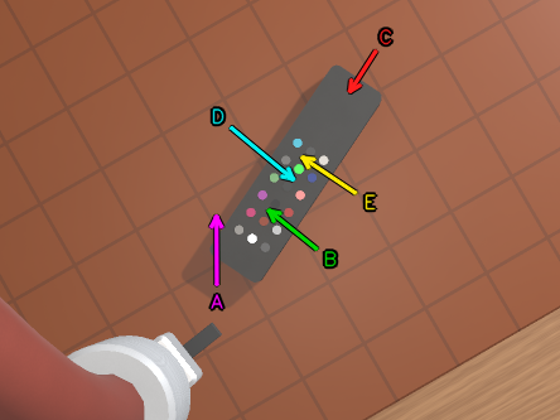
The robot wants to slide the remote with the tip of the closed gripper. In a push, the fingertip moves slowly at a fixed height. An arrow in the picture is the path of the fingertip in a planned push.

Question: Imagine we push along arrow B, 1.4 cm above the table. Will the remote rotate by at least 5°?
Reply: Yes.
